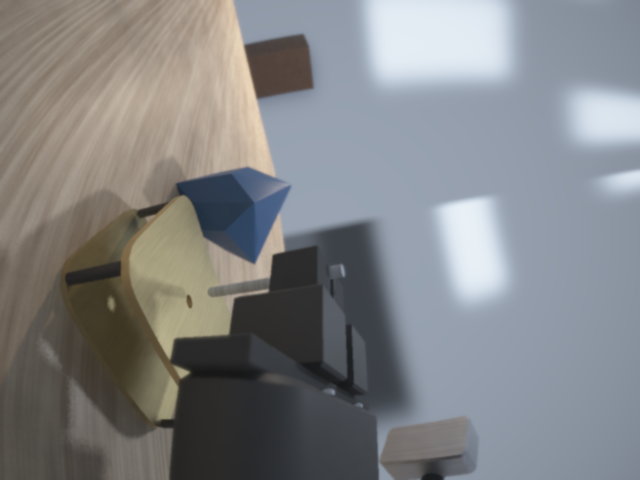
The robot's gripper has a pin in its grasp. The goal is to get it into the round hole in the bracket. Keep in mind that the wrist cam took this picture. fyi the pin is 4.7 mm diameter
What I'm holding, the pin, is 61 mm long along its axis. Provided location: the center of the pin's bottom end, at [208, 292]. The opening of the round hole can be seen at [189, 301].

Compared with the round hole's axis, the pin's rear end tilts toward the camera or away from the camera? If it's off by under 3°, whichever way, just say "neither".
toward

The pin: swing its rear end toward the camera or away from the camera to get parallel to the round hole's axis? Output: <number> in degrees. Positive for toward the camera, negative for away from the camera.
-17
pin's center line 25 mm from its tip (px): [256, 285]
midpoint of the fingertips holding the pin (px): [310, 269]
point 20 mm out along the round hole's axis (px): [230, 294]
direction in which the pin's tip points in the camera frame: [-0.95, 0.20, 0.25]
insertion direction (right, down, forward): [-0.98, 0.19, -0.04]
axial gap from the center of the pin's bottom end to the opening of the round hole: 9.1 mm
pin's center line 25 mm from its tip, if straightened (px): [262, 283]
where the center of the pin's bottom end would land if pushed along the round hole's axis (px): [190, 295]
